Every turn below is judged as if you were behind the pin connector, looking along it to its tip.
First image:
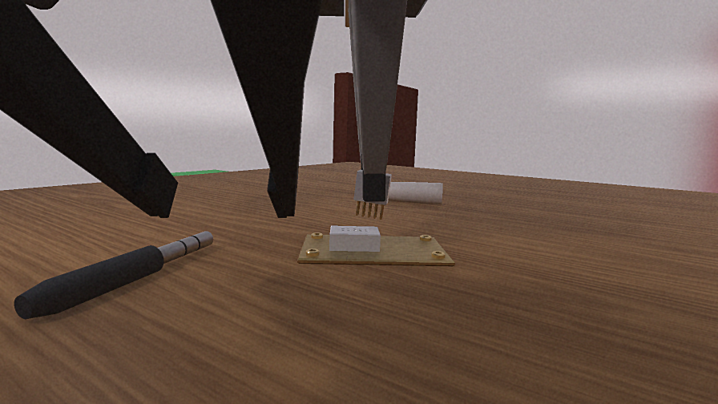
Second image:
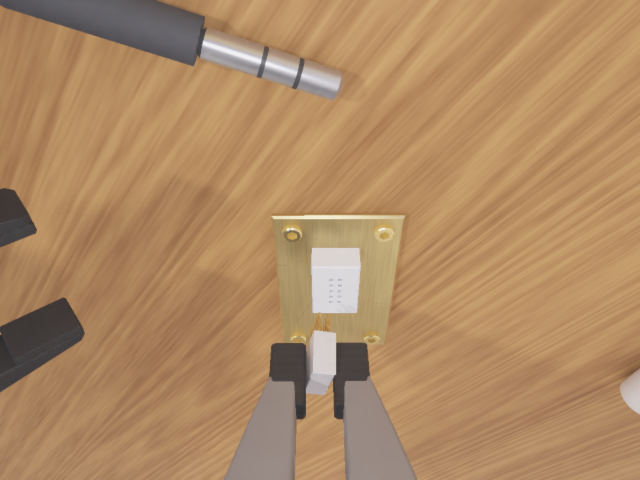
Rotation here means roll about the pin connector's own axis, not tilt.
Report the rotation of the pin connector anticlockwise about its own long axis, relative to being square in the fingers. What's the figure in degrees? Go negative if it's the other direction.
-12

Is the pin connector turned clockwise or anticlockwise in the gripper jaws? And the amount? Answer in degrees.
Clockwise, 12°
